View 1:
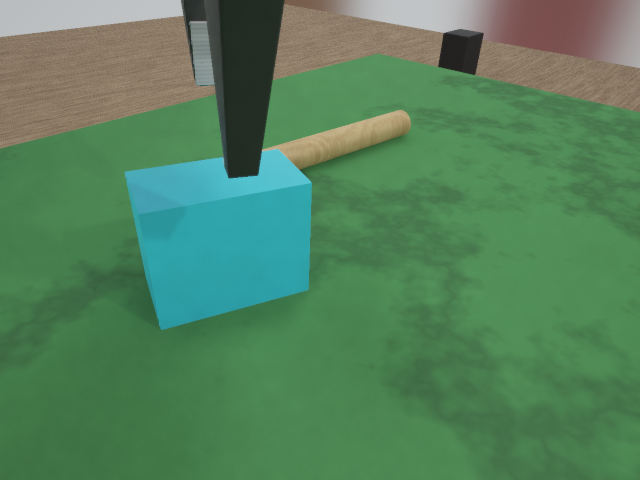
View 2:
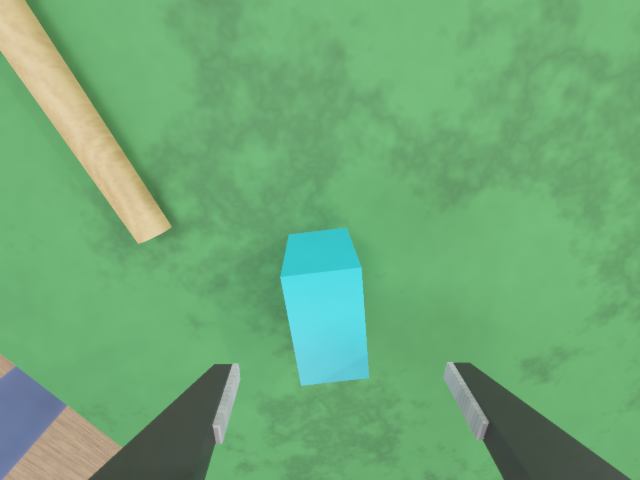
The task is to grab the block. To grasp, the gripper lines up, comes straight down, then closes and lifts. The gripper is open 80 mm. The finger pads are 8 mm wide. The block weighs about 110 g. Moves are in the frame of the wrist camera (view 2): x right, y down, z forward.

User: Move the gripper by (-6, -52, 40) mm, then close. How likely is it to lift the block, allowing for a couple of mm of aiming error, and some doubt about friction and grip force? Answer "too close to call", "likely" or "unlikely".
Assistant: too close to call

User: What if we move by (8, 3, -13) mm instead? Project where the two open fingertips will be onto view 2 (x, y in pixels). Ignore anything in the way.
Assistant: (251, 397) and (482, 394)

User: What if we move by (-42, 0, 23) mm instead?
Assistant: (162, 348) and (334, 347)
